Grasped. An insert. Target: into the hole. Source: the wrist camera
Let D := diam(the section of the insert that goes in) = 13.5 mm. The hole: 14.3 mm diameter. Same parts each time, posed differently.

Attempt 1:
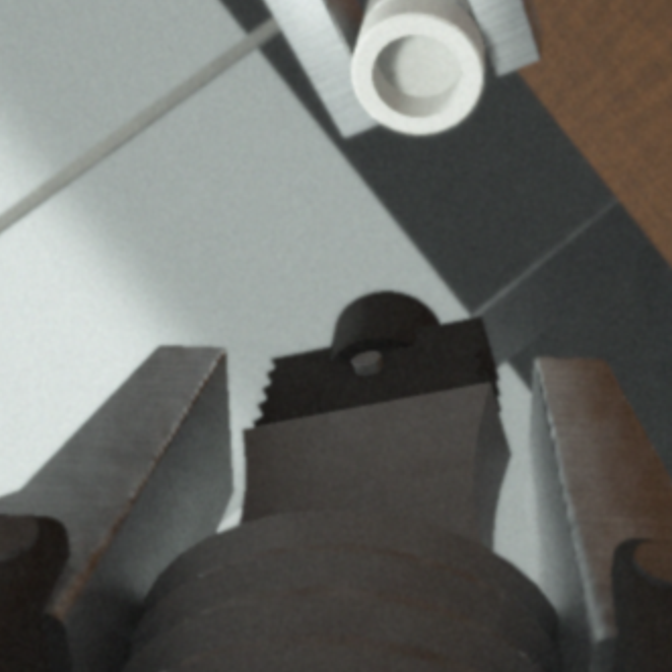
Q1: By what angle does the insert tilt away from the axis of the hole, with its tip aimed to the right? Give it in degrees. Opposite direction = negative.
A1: -1
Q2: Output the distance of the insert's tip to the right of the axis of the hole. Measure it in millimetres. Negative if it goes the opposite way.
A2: 1
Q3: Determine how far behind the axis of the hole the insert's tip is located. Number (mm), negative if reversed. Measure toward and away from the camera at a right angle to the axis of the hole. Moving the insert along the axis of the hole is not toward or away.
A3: 9
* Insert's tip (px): (389,333)
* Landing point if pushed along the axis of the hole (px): (418,129)

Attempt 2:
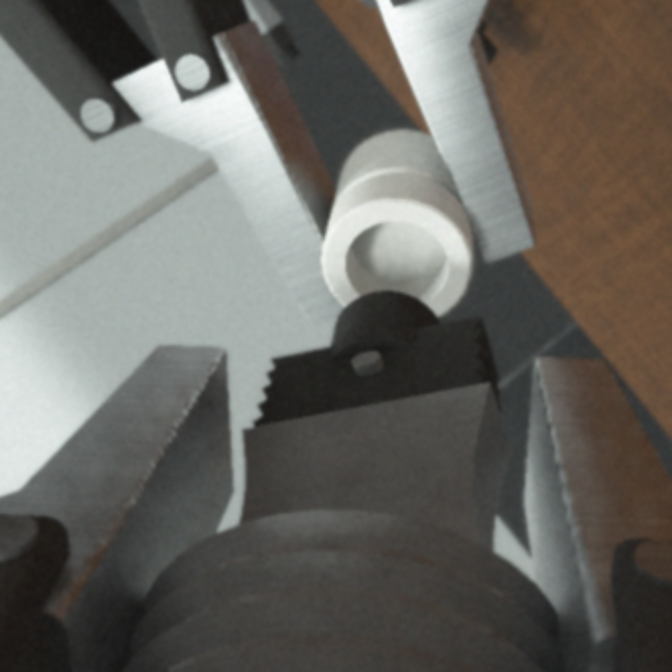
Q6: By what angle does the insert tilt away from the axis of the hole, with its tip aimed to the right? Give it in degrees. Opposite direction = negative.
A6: 0
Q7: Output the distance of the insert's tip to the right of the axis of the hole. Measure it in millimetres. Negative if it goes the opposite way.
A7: 0
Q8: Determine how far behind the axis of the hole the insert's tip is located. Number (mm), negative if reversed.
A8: 0
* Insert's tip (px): (389,333)
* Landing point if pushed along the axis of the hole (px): (396,266)

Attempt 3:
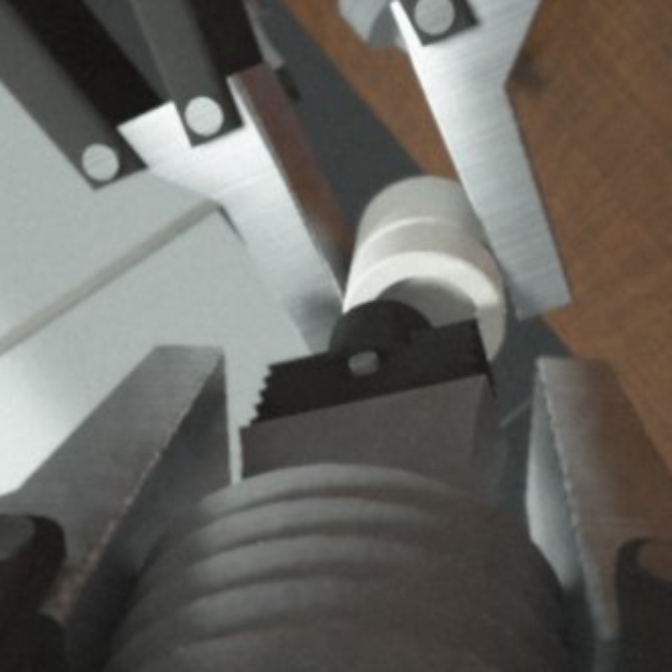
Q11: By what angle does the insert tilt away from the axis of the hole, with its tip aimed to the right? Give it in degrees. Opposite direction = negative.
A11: 0
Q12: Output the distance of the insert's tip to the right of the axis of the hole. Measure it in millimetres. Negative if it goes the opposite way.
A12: -5
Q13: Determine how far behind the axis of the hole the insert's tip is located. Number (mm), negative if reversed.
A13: 1
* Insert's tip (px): (384,344)
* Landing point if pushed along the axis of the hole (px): (386,330)

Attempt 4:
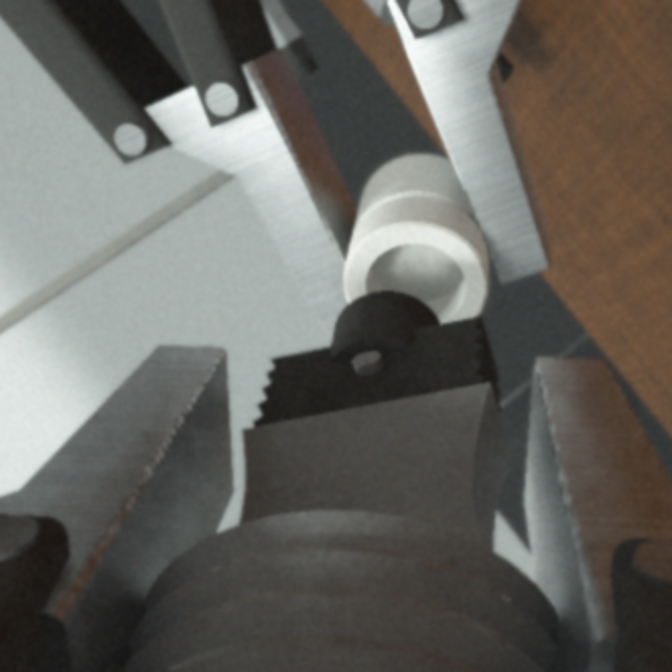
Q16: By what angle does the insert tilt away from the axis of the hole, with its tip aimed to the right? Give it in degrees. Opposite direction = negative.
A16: -1
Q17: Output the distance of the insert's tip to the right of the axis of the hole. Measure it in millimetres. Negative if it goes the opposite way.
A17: -3
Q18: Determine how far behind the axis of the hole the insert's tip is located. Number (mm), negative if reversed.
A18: -4
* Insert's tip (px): (389,333)
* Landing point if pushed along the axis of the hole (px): (400,257)
